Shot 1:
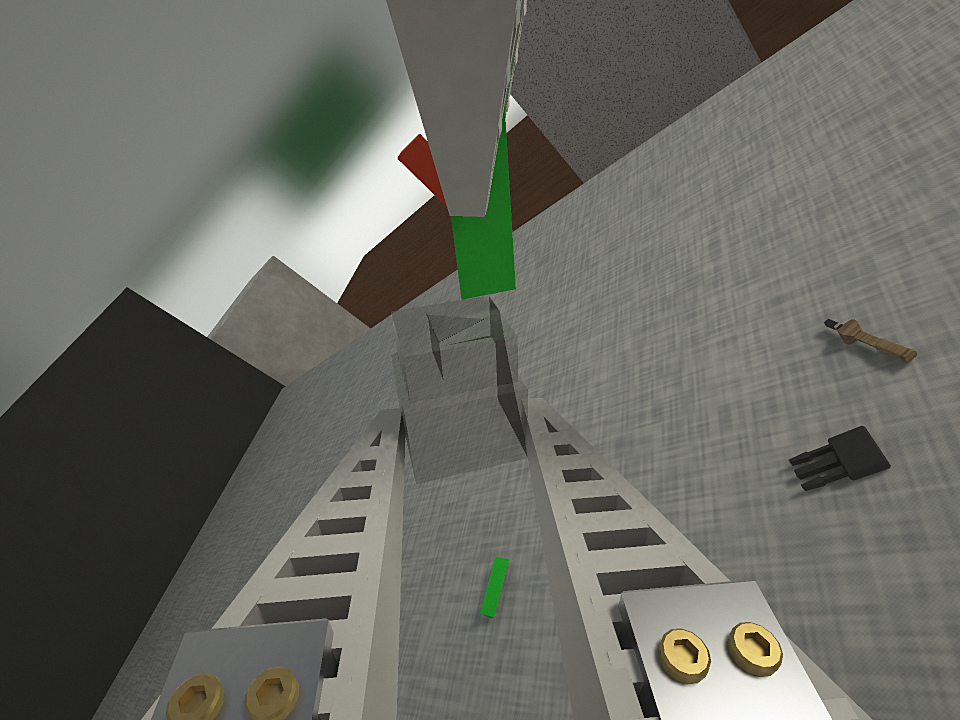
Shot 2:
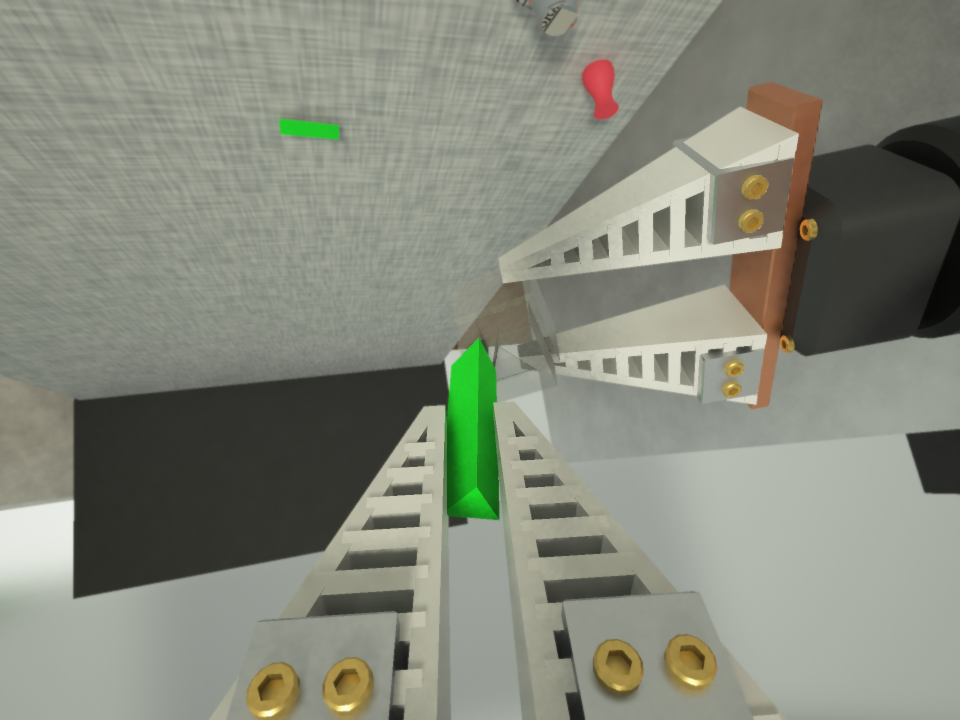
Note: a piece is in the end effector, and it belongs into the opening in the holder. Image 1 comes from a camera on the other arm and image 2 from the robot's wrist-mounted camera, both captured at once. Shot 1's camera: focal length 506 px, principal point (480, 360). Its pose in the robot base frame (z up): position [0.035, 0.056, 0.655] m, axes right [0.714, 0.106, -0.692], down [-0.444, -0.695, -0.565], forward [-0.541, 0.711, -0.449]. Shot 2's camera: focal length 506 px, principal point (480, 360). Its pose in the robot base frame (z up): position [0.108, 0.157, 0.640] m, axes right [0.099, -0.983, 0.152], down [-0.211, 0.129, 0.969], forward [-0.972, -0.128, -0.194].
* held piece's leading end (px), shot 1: (484, 288)
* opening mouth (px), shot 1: (450, 323)
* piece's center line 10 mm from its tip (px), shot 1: (480, 242)
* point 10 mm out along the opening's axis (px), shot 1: (446, 276)
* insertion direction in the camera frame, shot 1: [0.05, 0.85, 0.53]
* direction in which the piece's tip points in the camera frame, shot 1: [0.09, 0.84, 0.54]
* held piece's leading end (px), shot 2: (475, 358)
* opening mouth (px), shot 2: (508, 367)
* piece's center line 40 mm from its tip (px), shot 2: (472, 496)
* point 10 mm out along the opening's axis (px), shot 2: (509, 393)
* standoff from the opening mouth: 3.8 mm
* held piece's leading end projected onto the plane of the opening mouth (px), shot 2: (475, 348)
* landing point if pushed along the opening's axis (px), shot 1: (485, 304)
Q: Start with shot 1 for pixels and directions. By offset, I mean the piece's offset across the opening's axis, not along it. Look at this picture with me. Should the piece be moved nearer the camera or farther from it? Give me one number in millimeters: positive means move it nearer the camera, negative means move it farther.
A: +7.3 mm
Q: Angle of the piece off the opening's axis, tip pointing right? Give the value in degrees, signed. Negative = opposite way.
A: +2
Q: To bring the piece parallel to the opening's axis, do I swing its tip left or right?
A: left
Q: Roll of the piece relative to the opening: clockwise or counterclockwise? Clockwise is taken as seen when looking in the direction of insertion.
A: clockwise
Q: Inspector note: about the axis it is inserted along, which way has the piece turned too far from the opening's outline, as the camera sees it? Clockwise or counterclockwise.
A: clockwise
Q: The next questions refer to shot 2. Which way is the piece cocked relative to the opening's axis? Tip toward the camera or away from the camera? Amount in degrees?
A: toward, 2°
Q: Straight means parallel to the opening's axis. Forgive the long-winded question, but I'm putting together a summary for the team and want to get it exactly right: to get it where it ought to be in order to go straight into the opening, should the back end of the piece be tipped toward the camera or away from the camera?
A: Toward
